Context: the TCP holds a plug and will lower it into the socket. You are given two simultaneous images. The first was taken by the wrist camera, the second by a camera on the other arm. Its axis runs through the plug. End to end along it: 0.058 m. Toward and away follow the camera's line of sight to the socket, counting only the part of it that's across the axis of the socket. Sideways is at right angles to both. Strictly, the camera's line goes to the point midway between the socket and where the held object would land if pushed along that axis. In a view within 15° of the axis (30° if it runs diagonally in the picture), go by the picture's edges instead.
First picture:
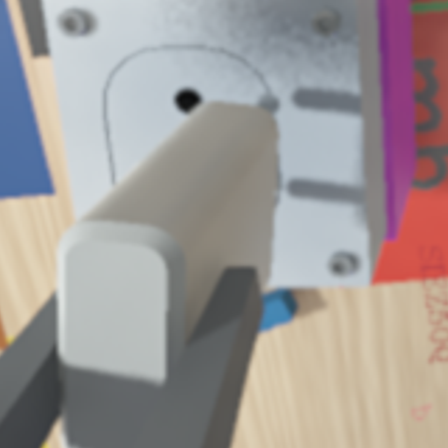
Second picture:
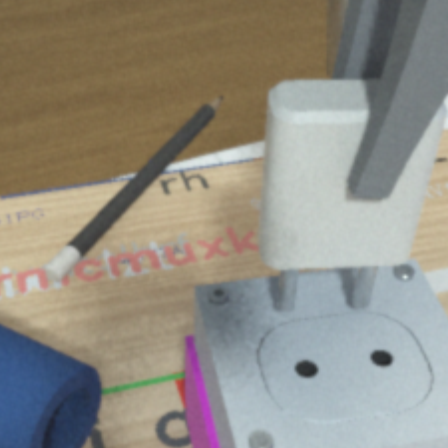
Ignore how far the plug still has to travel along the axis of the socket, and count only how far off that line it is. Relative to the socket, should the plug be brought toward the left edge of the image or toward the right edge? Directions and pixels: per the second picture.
It should be brought toward the right edge.

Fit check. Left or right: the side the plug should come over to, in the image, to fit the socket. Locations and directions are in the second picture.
Right

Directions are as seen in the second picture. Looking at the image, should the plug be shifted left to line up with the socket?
No

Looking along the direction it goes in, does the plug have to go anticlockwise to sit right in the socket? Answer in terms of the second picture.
Yes

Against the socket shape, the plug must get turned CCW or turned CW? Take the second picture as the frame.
CCW

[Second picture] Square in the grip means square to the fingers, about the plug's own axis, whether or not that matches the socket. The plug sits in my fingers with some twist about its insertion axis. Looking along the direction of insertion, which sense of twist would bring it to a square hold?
Counterclockwise

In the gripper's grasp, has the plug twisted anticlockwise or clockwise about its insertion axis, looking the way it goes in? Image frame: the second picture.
Clockwise

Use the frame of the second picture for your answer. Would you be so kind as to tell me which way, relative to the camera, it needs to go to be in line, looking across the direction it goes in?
Toward the camera

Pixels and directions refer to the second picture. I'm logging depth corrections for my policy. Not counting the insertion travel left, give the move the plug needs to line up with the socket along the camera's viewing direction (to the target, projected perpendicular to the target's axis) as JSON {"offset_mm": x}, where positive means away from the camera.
{"offset_mm": -13.7}
